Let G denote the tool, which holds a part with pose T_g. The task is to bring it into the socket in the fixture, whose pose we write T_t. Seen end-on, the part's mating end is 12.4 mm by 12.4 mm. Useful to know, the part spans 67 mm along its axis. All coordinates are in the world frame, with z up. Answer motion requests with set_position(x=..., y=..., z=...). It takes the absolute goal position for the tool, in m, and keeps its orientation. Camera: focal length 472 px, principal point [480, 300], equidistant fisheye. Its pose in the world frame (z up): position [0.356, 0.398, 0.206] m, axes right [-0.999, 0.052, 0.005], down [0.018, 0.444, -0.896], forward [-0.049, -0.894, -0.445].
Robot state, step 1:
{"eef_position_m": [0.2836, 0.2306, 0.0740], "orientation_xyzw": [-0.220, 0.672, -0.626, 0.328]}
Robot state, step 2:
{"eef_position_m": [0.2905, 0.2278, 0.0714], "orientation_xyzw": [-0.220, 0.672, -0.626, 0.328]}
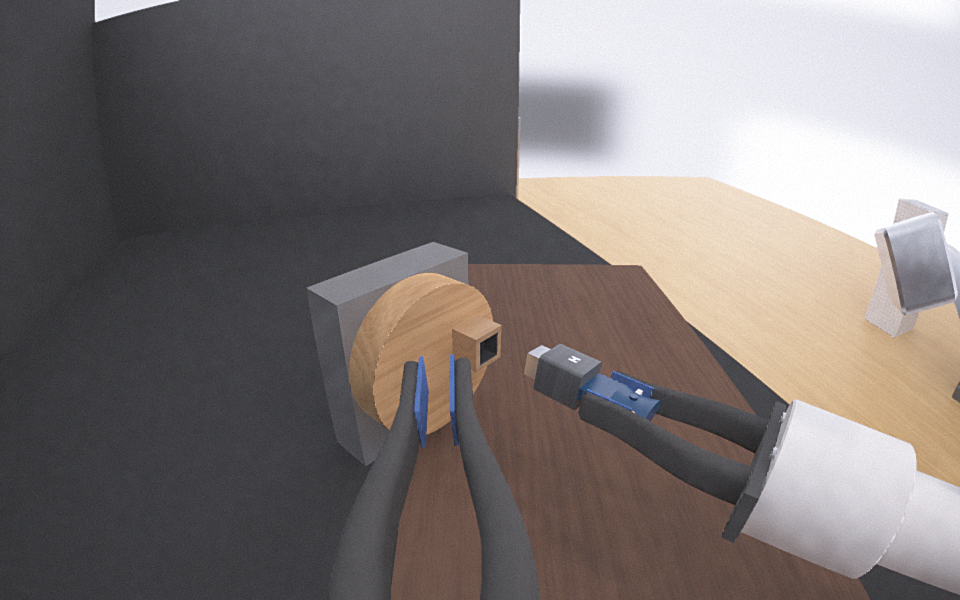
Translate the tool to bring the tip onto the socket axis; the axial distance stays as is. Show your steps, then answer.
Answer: Now at [0.2905, 0.2278, 0.0714]
Move by [0.0009, 0.0009, -0.0048]
x: 0.2905 + 0.0009 = 0.2914
y: 0.2278 + 0.0009 = 0.2287
z: 0.0714 - 0.0048 = 0.0666
=> set_position(x=0.2914, y=0.2287, z=0.0666)
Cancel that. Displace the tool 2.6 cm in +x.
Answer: set_position(x=0.3165, y=0.2278, z=0.0714)
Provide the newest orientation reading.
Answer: [-0.220, 0.672, -0.626, 0.328]
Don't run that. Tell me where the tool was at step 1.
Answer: [0.2836, 0.2306, 0.0740]
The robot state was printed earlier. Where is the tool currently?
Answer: [0.2905, 0.2278, 0.0714]
